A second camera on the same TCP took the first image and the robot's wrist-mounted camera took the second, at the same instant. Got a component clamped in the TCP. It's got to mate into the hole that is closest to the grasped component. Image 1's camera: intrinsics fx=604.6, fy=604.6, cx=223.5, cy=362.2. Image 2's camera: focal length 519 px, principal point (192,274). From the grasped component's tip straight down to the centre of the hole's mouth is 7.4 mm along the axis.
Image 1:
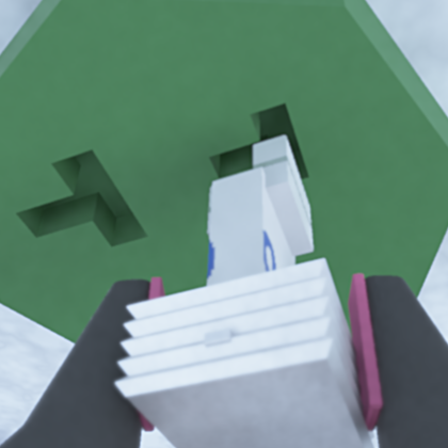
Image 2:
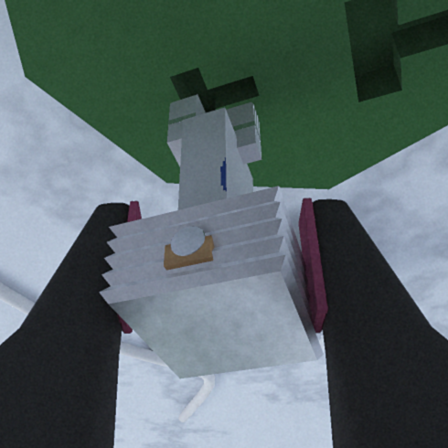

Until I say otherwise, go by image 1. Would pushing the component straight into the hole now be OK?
Yes. It's lined up and straight, so guide it straight in.
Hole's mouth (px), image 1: (255,155)
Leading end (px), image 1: (255,182)
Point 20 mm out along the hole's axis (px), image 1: (255,233)
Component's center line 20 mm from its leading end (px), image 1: (256,267)
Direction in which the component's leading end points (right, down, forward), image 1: [0.02, -0.82, 0.58]
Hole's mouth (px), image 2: (219,97)
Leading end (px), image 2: (219,120)
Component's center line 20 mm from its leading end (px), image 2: (220,193)
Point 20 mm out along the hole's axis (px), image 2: (219,164)
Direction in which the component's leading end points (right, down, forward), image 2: [0.02, -0.82, 0.58]
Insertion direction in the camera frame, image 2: [0.03, -0.82, 0.58]
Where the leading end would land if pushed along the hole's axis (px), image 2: (219,97)
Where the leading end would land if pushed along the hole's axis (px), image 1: (255,155)
